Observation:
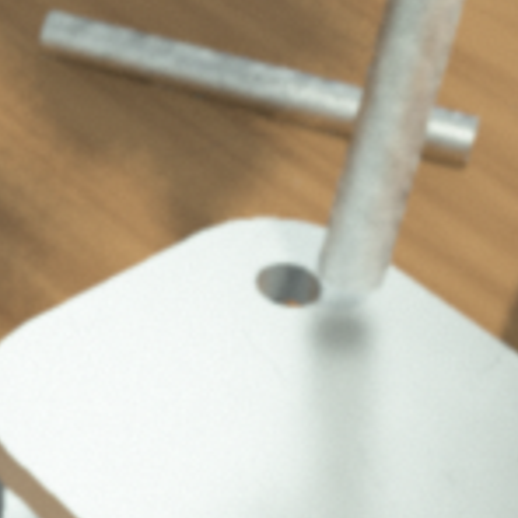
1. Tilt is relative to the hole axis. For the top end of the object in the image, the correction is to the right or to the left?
left
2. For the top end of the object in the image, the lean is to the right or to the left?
right
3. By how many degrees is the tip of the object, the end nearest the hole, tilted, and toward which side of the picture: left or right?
3° to the left
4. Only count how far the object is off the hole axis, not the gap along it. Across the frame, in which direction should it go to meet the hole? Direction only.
left
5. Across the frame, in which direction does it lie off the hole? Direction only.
right
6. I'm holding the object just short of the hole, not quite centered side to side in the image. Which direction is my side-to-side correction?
Leftward.
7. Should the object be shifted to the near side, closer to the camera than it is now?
No
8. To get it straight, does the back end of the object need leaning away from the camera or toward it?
Toward the camera
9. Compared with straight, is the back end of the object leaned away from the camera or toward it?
Away from the camera
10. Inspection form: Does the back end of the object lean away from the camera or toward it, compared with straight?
The back end leans 10° away from the camera.
